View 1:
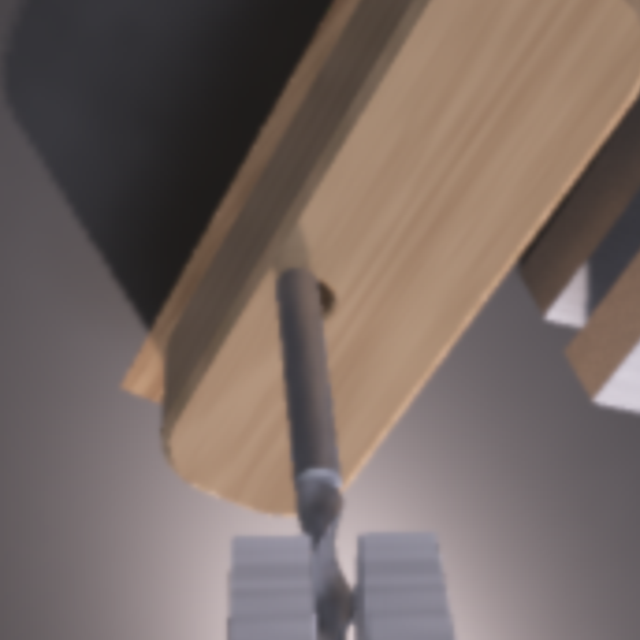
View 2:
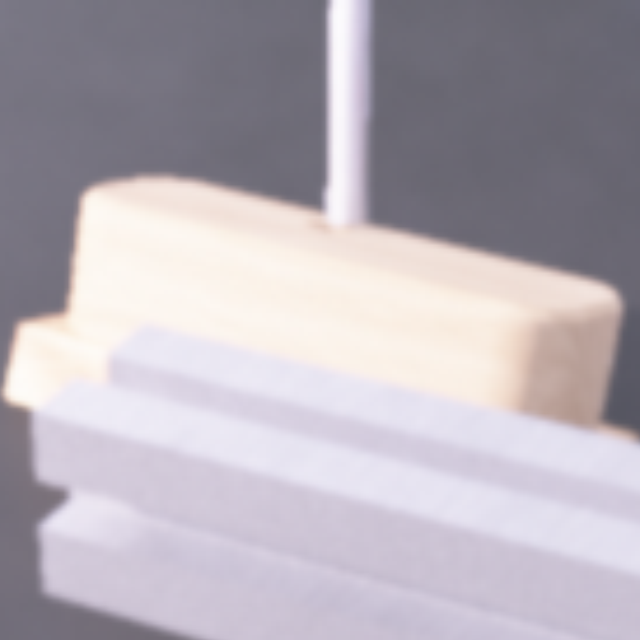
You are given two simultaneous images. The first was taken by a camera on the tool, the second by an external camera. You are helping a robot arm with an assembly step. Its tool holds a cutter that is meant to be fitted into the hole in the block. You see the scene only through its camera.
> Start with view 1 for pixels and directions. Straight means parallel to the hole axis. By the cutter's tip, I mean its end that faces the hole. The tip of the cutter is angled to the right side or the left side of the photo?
It is angled to the left side.
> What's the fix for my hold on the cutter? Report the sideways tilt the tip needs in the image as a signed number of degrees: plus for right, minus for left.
2°
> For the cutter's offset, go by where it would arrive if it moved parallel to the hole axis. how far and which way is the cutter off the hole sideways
1.9 mm left
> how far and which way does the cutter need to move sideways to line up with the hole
1.9 mm right
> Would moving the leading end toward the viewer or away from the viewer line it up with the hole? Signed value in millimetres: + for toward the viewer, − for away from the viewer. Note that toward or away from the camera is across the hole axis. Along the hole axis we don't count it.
-3.3
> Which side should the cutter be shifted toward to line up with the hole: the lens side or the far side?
the far side
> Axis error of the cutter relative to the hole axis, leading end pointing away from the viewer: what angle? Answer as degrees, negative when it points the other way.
-8
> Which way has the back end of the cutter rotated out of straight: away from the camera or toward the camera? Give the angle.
Away from the camera, 8°
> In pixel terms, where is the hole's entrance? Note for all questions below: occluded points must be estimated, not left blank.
(312, 301)
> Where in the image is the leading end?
(296, 282)
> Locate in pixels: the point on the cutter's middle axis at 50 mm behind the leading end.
(328, 587)
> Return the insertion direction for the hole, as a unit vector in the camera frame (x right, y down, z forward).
[-0.05, -0.74, 0.67]
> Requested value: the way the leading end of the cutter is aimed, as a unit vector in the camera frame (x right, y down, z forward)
[-0.09, -0.82, 0.56]
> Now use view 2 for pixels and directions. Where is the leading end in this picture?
(348, 224)
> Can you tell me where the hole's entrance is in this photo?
(326, 226)
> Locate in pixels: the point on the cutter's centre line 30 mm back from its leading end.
(351, 26)
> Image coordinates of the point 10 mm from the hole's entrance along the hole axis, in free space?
(336, 161)
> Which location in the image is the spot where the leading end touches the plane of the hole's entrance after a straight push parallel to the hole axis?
(347, 226)
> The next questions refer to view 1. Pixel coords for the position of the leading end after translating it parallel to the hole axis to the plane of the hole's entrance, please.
(296, 280)
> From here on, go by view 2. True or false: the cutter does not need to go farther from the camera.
True
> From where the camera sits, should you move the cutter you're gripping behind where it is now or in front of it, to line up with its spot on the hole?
In front
